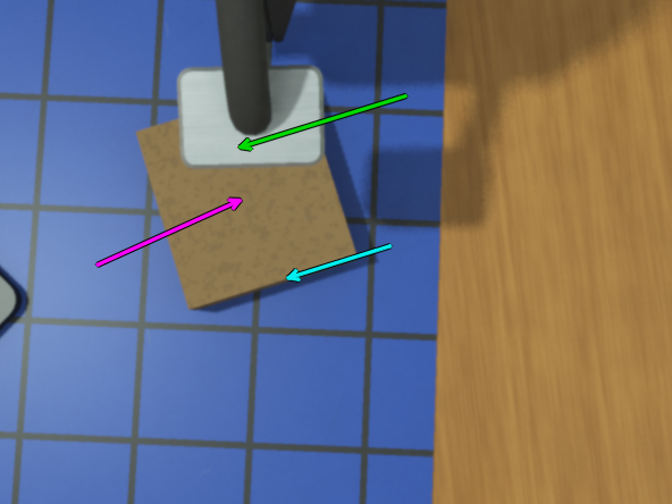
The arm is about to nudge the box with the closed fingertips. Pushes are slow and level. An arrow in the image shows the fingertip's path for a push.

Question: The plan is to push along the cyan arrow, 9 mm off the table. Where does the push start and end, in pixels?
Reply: From [389, 246] to [288, 277]

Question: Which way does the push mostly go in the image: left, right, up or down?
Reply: left

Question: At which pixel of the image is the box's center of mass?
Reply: [247, 197]

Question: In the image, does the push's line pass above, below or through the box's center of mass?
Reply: Below it

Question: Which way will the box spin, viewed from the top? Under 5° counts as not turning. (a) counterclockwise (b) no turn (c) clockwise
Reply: c
